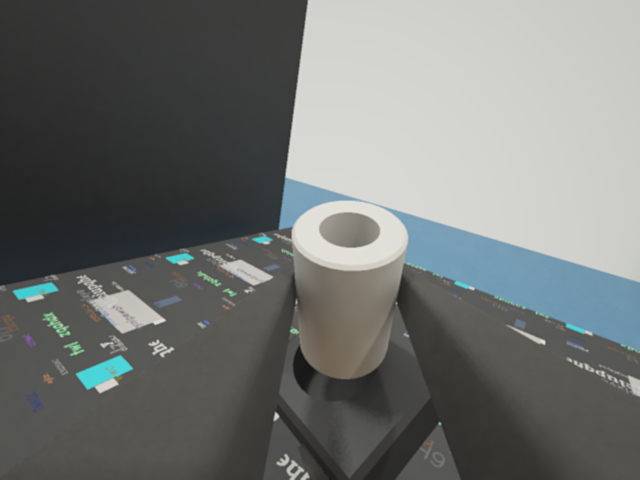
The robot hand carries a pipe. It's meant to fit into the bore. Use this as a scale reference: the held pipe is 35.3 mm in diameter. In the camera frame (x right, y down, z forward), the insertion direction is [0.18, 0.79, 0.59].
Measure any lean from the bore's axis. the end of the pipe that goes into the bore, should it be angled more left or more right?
right
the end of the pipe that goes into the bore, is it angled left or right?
left
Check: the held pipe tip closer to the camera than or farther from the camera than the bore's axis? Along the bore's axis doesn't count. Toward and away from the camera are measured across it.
farther
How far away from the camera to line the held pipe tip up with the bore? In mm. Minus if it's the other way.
-1
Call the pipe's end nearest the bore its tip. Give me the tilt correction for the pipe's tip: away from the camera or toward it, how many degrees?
Toward the camera, 3°
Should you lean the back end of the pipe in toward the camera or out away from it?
away
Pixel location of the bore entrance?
(334, 358)
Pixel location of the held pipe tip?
(343, 337)
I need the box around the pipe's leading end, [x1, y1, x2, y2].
[300, 304, 387, 378]
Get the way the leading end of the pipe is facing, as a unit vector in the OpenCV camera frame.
[0.00, 0.80, 0.61]
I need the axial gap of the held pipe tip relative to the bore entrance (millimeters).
10 mm
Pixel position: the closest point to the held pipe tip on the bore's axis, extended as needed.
(330, 344)
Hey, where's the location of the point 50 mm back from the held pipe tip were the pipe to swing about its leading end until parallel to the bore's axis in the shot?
(320, 240)
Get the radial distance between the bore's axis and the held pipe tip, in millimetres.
6 mm
